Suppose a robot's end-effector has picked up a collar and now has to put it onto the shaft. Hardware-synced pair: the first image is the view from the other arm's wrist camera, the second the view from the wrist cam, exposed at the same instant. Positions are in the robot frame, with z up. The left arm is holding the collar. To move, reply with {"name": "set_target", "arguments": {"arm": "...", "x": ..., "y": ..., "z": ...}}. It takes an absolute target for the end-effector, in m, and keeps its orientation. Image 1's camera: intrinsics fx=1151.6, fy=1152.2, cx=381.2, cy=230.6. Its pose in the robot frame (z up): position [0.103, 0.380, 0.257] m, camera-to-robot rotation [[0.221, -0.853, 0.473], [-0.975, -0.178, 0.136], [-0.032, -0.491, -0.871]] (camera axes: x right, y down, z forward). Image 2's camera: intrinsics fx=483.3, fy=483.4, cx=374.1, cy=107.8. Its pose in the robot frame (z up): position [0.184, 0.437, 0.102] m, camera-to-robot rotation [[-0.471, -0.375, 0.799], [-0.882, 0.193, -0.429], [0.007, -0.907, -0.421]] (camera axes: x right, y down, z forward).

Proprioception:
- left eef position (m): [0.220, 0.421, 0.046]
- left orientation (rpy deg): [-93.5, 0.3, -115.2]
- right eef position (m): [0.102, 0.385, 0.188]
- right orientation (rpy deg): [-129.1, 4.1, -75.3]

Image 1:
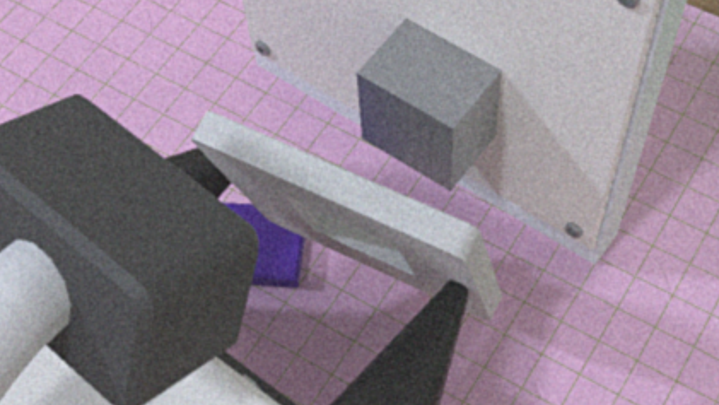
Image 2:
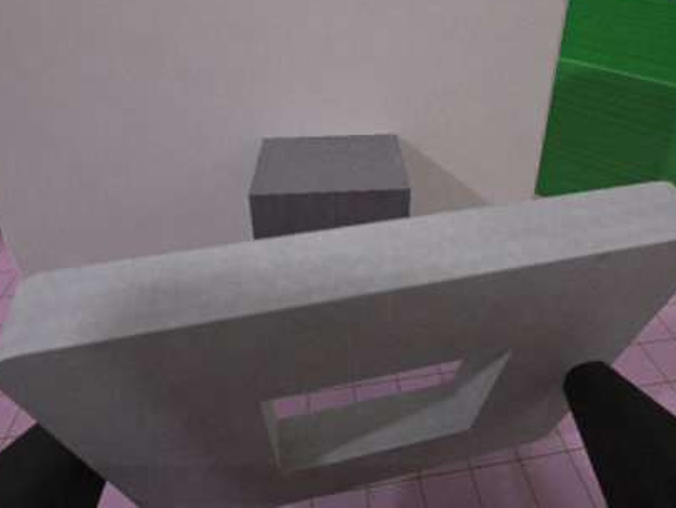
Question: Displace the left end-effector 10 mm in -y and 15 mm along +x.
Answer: {"name": "set_target", "arguments": {"arm": "left", "x": 0.235, "y": 0.411, "z": 0.046}}
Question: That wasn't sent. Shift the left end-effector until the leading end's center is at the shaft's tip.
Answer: {"name": "set_target", "arguments": {"arm": "left", "x": 0.241, "y": 0.417, "z": 0.045}}
